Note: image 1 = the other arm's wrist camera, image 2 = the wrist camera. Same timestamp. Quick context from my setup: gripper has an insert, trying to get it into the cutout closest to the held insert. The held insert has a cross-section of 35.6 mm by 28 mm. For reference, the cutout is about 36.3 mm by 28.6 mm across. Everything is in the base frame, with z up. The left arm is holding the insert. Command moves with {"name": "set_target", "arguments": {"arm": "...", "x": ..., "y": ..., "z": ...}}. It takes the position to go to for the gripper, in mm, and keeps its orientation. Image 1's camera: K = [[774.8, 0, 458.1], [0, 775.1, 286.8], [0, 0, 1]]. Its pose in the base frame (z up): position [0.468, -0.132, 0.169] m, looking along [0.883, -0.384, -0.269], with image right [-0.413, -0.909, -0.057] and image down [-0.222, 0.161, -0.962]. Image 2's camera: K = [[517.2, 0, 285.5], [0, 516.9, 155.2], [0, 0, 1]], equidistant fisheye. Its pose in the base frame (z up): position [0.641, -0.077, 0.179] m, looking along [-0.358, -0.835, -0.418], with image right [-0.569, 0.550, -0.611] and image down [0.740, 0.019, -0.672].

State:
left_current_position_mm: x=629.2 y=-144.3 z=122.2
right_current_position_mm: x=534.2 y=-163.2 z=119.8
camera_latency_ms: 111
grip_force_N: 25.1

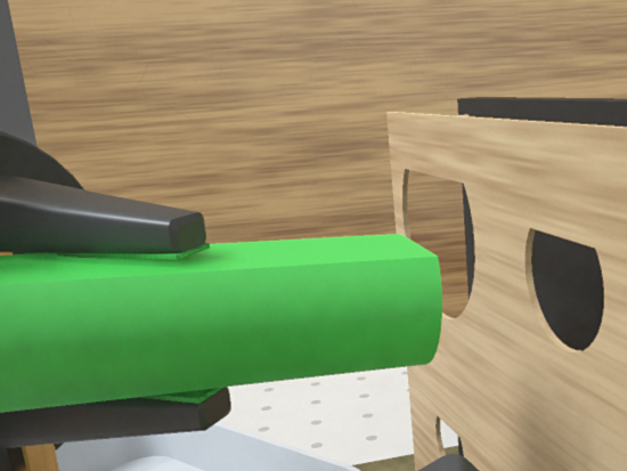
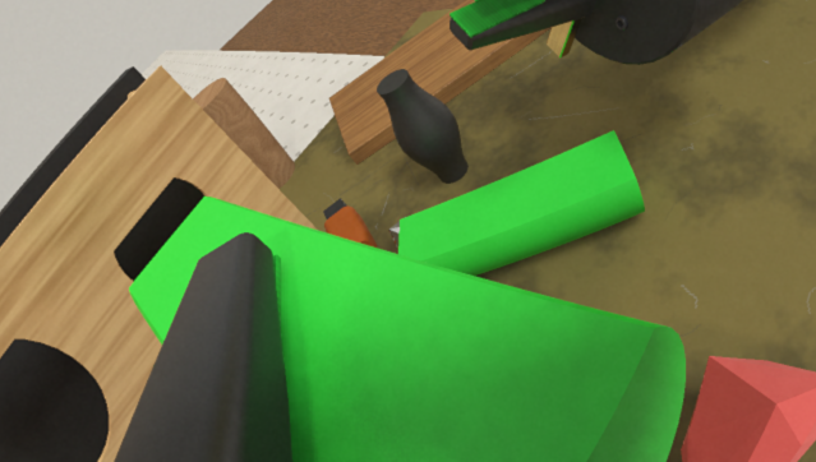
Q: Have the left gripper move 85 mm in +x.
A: {"name": "set_target", "arguments": {"arm": "left", "x": 714.2, "y": -144.3, "z": 122.2}}
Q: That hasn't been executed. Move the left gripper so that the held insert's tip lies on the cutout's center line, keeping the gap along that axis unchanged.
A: {"name": "set_target", "arguments": {"arm": "left", "x": 623.9, "y": -144.3, "z": 119.6}}
